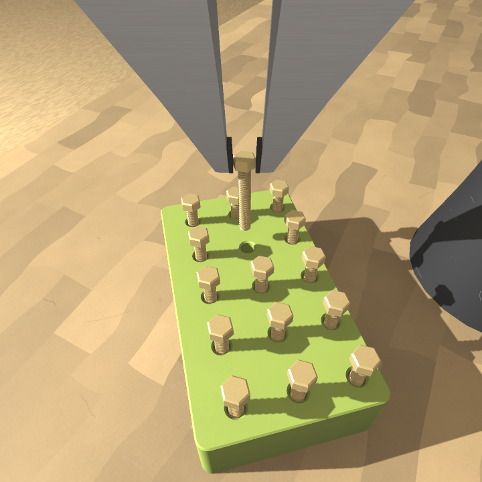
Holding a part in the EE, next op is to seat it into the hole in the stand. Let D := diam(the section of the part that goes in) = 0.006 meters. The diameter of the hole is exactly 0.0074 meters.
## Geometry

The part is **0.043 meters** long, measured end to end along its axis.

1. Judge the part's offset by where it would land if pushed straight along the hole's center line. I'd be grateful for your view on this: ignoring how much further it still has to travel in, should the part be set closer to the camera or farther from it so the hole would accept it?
closer
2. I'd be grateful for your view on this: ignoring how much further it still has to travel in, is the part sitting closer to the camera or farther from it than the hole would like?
farther
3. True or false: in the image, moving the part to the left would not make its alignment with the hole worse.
False
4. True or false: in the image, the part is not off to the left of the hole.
False
